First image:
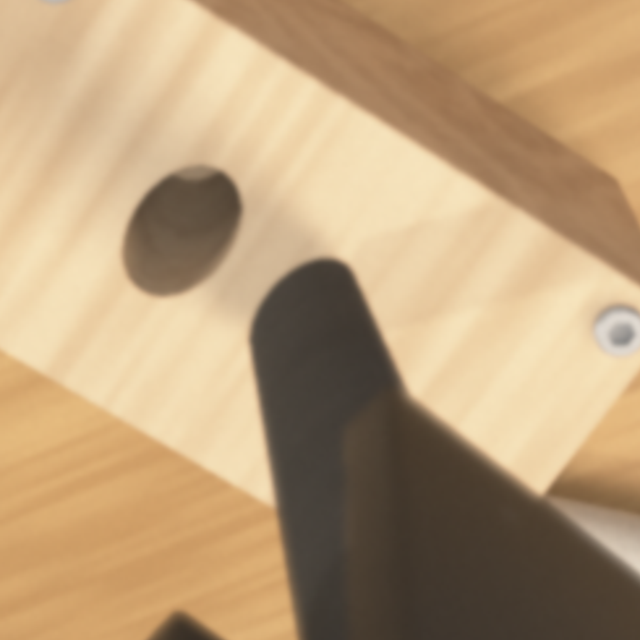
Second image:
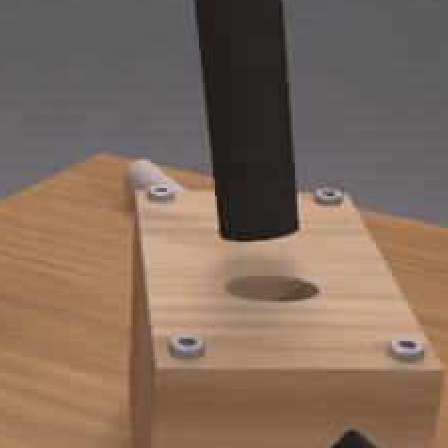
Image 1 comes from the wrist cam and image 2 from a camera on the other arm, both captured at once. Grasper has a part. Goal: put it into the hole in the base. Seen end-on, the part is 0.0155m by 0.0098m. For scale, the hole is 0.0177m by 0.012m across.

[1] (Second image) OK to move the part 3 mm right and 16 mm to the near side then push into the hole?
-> No. Swing the part's tail end 9.6 degrees right, pivoting on its tip. Turn it 6.7 degrees counterclockwise, as seen from its tail end. Then make that move, and guide it straight in.
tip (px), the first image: (303, 315)
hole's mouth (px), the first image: (181, 232)
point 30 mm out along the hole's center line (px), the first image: (155, 338)
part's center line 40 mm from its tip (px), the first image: (337, 431)
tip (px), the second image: (259, 231)
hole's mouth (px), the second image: (272, 288)
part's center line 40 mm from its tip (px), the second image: (240, 20)
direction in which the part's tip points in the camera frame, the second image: [0.13, 0.85, 0.51]
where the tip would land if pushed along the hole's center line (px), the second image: (257, 255)
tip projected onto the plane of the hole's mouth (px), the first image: (303, 298)

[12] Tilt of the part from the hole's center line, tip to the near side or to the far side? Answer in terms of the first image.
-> far side
